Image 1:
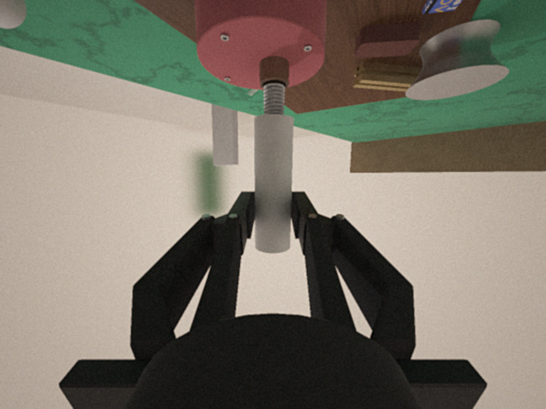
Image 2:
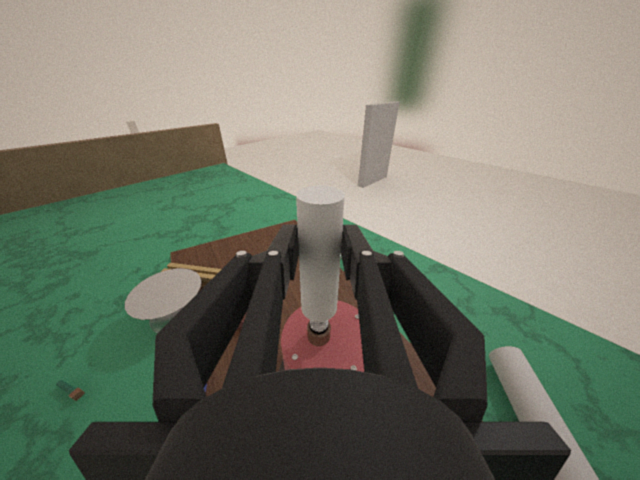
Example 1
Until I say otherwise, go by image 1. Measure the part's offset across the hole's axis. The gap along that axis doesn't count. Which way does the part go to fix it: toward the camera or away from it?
Toward the camera, 2 mm.

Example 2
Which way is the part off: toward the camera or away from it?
Away from the camera, 2 mm.

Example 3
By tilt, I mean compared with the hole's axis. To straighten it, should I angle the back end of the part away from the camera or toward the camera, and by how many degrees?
Toward the camera, 2 degrees

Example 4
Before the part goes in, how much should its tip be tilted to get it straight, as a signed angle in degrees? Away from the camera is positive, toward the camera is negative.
+2°

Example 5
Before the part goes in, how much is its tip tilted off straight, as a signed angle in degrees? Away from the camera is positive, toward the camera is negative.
-2°
